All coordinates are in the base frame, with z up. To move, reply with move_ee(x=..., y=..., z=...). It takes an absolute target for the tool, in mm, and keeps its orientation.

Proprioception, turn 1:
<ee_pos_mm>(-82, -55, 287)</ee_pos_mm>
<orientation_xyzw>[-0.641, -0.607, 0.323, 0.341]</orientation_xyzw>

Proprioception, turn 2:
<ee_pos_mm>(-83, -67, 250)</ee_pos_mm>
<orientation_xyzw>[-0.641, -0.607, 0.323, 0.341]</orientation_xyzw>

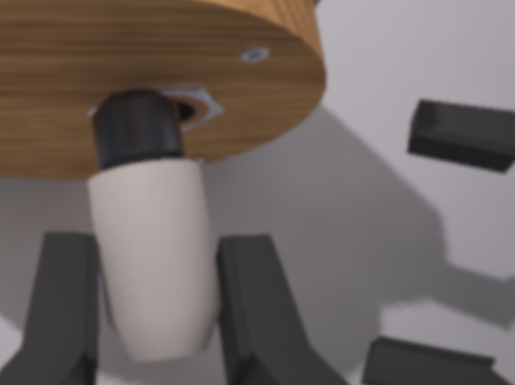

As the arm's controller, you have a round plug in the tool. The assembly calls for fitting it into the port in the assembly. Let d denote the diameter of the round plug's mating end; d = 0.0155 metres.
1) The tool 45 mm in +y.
move_ee(x=-83, y=-22, z=250)
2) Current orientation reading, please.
[-0.641, -0.607, 0.323, 0.341]
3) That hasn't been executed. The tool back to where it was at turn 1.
move_ee(x=-82, y=-55, z=287)
